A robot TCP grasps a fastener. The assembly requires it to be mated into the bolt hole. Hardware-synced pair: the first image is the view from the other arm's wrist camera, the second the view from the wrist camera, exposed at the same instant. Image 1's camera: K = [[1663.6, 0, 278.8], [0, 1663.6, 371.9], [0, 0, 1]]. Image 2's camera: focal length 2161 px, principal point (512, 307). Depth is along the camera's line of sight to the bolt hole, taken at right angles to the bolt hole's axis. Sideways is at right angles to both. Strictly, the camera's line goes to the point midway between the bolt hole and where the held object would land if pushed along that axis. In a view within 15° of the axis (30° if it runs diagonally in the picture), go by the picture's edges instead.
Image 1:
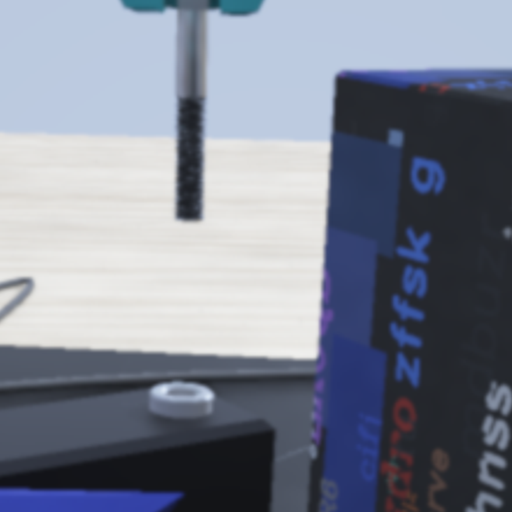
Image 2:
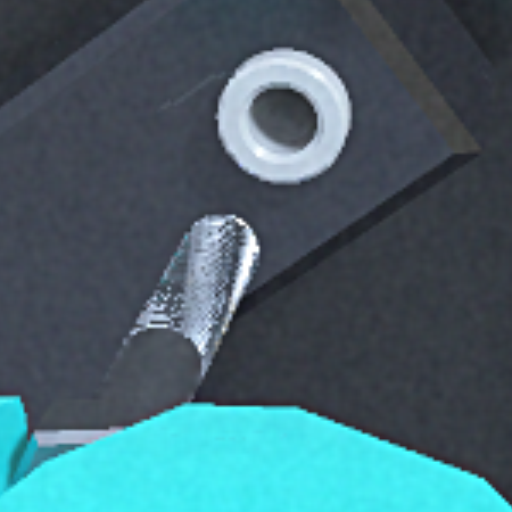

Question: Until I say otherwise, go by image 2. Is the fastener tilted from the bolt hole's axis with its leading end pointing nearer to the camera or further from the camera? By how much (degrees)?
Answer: Nearer, 1.0°
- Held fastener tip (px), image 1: (188, 219)
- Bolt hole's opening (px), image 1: (181, 391)
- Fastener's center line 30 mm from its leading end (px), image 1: (192, 23)
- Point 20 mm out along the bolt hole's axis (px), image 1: (186, 269)
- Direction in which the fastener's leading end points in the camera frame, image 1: [-0.03, 0.96, 0.28]
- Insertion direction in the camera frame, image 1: [-0.05, 0.96, 0.27]
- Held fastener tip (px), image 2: (223, 247)
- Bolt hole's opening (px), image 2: (281, 123)
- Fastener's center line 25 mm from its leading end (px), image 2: (138, 408)
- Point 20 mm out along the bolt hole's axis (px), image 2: (240, 207)
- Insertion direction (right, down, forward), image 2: [0.04, -0.37, 0.93]
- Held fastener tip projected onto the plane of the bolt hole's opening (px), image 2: (282, 123)
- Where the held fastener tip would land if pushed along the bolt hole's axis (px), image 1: (181, 391)
